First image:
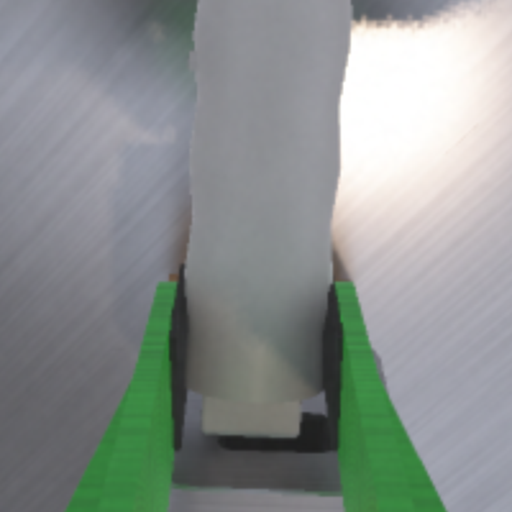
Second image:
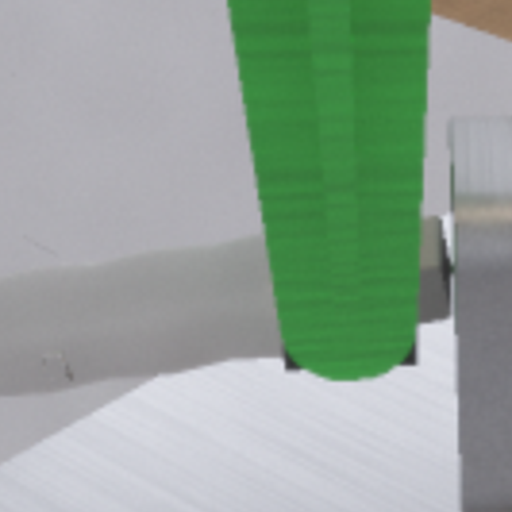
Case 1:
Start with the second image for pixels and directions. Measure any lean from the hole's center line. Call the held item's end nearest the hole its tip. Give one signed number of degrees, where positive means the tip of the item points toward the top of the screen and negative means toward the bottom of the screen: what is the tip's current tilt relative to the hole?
8
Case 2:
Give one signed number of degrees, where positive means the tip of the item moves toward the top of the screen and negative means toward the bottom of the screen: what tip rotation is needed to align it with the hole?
-8
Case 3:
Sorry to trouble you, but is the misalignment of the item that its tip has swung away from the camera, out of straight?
No
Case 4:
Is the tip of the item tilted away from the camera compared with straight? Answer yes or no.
no
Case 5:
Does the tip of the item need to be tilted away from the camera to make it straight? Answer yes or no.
yes
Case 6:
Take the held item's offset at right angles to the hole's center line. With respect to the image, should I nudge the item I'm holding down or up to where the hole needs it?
up
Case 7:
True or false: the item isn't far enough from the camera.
True
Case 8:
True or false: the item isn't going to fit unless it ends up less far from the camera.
False
